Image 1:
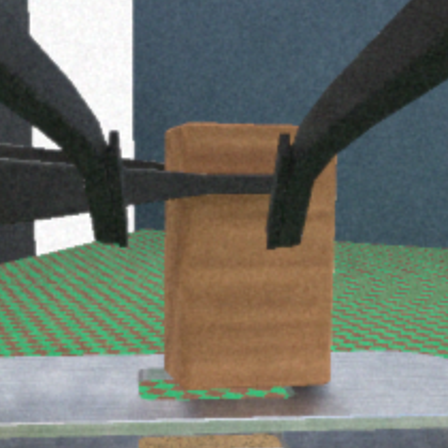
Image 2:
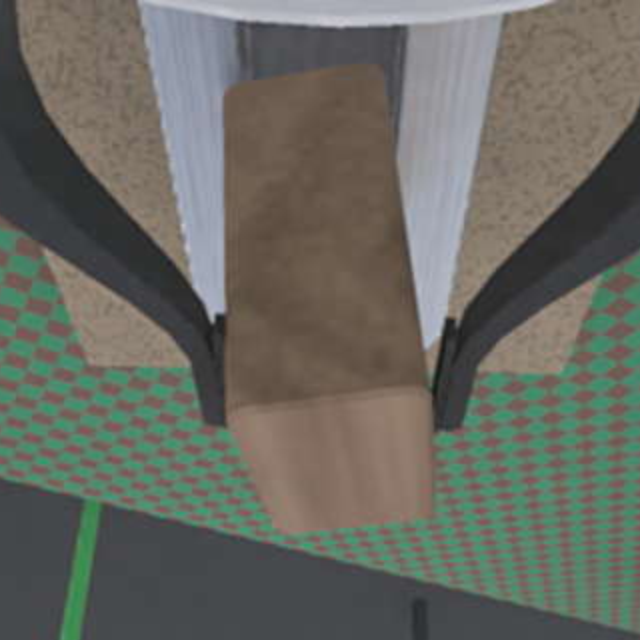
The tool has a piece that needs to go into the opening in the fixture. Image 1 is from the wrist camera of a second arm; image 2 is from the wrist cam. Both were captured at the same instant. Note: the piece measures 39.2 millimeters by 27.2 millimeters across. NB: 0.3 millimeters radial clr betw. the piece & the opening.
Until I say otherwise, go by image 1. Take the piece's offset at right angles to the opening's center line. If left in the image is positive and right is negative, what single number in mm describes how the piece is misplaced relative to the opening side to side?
-8.2 mm
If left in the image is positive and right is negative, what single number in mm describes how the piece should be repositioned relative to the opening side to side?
+8.2 mm
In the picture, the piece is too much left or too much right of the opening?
Too much right
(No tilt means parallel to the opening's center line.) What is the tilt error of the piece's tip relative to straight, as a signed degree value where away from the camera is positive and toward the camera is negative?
-5°
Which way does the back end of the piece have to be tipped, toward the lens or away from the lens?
Toward the lens
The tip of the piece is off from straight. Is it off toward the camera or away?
toward
